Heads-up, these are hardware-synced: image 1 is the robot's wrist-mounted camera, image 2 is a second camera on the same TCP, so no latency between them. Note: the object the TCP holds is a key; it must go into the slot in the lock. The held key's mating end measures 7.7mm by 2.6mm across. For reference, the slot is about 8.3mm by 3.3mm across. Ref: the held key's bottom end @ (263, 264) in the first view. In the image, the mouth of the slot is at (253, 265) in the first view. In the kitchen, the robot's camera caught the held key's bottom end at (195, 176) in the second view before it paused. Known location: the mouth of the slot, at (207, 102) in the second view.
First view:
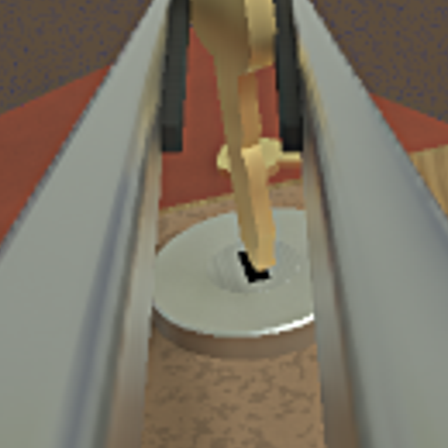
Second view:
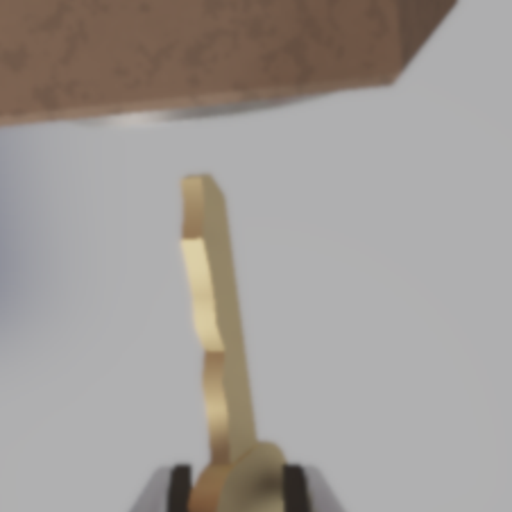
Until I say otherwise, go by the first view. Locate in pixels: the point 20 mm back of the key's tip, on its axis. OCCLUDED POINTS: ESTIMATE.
(245, 137)

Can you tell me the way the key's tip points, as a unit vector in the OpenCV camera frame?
[0.13, 0.91, 0.40]

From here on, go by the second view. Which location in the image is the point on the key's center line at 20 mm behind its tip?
(220, 355)

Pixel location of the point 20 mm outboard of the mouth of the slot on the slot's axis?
(230, 278)

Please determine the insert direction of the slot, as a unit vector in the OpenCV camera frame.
[-0.13, -0.93, -0.35]

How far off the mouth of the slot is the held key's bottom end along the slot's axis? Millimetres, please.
6.4 mm

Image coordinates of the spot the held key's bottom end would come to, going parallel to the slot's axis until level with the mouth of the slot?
(186, 115)

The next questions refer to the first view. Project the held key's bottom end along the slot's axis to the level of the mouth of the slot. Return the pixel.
(268, 302)

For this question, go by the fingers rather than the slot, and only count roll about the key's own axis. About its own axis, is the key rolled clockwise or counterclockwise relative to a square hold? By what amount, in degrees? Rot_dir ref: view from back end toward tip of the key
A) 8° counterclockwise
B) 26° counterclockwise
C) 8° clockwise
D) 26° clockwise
B

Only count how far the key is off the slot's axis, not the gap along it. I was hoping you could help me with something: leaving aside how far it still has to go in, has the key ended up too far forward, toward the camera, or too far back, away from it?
forward

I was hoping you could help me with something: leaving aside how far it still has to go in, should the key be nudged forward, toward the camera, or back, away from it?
back

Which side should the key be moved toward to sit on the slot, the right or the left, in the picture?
left

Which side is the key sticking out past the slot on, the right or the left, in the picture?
right

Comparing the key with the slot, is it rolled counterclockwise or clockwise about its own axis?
Counterclockwise

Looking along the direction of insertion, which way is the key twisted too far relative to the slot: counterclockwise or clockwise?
counterclockwise

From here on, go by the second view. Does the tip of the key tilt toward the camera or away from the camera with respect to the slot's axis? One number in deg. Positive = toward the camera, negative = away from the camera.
0

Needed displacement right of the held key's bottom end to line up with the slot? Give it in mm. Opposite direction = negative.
2.3

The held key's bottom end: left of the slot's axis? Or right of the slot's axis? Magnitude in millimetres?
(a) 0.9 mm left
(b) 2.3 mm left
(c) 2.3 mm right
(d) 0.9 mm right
b
